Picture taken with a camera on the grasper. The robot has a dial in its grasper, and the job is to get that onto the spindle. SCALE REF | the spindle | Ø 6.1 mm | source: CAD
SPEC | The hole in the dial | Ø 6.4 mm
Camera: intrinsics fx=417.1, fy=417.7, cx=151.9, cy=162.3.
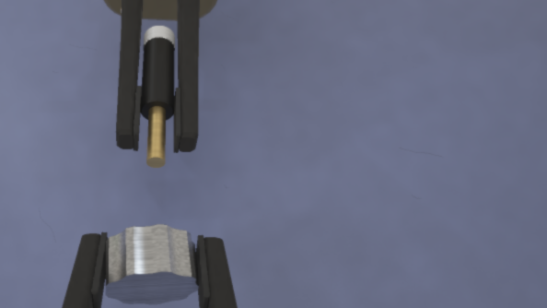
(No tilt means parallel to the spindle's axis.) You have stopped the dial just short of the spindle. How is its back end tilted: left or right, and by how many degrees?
Right, 5°

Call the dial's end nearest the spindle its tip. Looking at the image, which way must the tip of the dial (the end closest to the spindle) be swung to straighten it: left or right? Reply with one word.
right

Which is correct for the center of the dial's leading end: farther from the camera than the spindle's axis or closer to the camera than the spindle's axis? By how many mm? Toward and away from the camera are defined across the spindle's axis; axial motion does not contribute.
4.1 mm farther

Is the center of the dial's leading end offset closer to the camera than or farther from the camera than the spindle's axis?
Farther

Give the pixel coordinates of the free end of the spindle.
(155, 162)

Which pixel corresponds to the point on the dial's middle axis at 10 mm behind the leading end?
(151, 277)

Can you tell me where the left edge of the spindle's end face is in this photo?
(146, 162)

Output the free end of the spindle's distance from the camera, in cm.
13.5 cm

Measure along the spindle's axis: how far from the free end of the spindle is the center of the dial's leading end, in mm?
26.6 mm

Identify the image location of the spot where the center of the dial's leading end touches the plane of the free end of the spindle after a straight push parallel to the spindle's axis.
(152, 169)

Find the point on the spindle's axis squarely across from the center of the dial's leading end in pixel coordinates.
(153, 238)

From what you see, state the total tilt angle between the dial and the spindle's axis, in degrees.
5
